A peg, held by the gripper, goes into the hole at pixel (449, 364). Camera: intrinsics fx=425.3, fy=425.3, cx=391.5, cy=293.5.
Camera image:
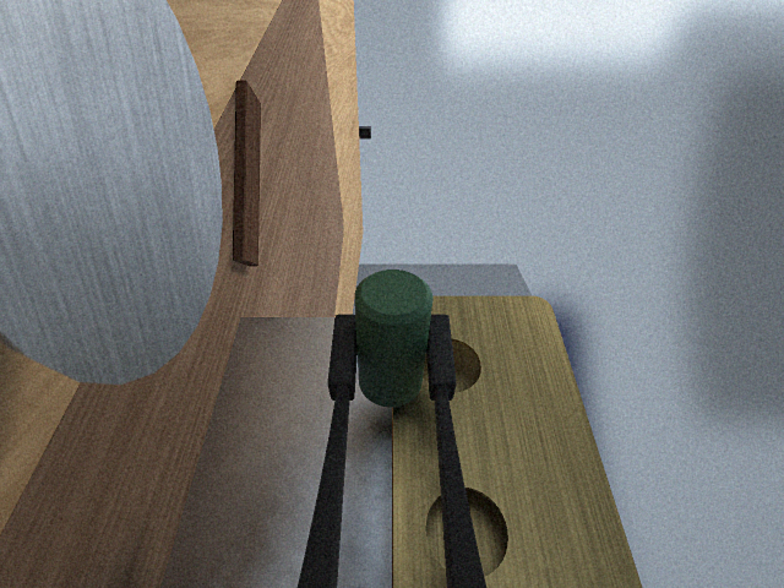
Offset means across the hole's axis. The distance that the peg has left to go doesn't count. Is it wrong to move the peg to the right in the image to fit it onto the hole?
No
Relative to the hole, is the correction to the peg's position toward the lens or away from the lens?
Away from the lens
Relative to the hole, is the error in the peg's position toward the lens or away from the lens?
Toward the lens
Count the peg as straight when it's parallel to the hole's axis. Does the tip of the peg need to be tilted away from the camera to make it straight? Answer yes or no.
yes
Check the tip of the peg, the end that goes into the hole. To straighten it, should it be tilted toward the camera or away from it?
Away from it
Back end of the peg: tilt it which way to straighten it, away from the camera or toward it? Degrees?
Toward the camera, 4.8°
